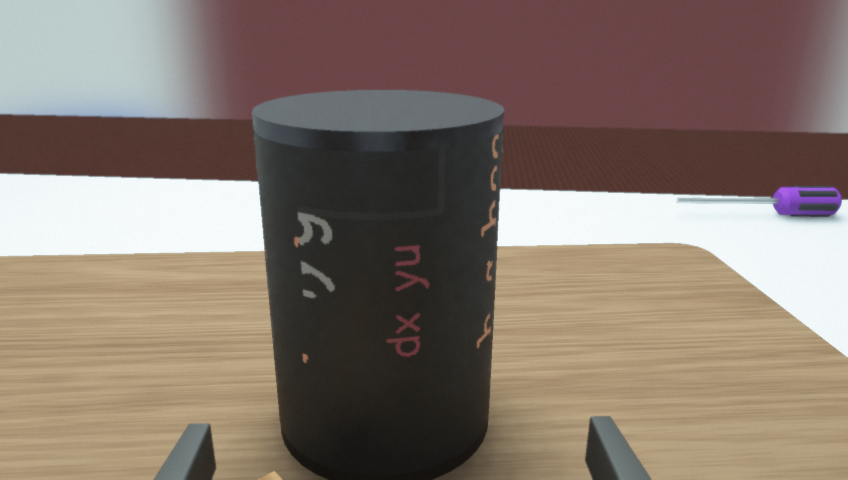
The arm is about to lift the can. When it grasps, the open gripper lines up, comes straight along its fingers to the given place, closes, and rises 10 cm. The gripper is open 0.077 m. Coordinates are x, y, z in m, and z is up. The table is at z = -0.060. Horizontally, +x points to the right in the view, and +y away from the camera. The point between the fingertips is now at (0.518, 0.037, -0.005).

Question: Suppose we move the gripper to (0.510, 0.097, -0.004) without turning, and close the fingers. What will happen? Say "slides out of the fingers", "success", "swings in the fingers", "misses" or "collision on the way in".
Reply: slides out of the fingers

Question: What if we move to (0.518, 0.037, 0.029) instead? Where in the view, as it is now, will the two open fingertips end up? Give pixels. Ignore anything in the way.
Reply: (192, 294) and (605, 289)

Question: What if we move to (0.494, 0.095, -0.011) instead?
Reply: (193, 331) and (456, 328)
